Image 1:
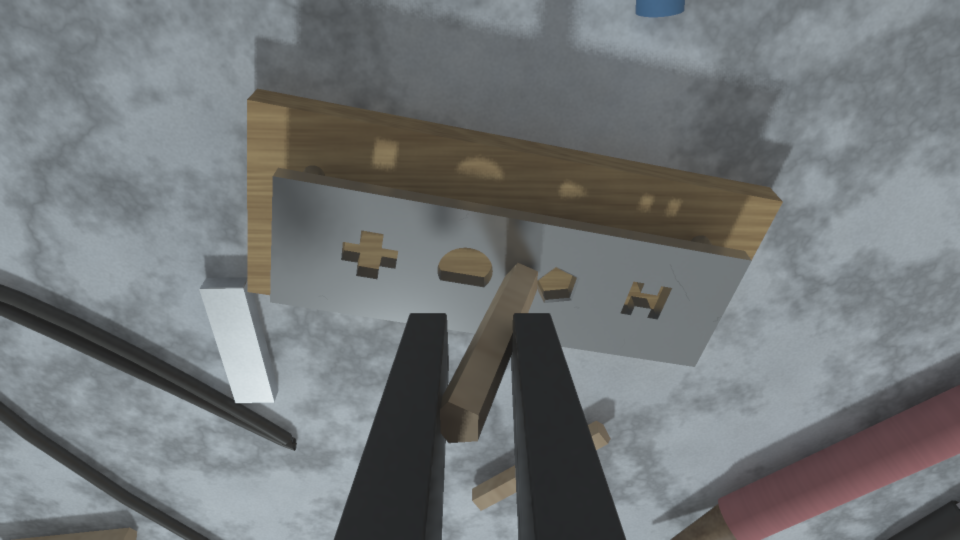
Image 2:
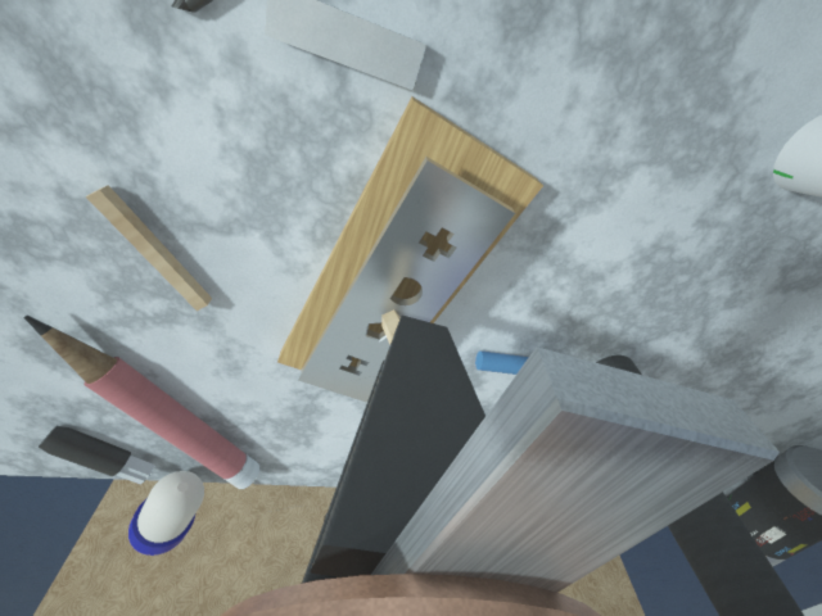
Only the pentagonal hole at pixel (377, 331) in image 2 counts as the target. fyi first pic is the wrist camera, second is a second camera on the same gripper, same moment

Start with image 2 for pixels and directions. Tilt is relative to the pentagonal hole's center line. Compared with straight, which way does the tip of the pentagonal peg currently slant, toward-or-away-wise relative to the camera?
Away from the camera
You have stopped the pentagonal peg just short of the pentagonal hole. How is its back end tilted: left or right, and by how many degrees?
Right, 12.3°
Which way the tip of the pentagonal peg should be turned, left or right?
It should be turned to the right.
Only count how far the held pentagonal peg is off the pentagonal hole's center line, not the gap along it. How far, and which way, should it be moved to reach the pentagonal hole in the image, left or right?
4.8 mm left
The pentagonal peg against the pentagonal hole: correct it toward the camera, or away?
away
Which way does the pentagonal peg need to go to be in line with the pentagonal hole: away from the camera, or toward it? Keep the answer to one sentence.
It needs to go away from the camera.
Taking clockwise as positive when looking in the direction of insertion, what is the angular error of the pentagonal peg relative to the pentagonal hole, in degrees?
-11.6°
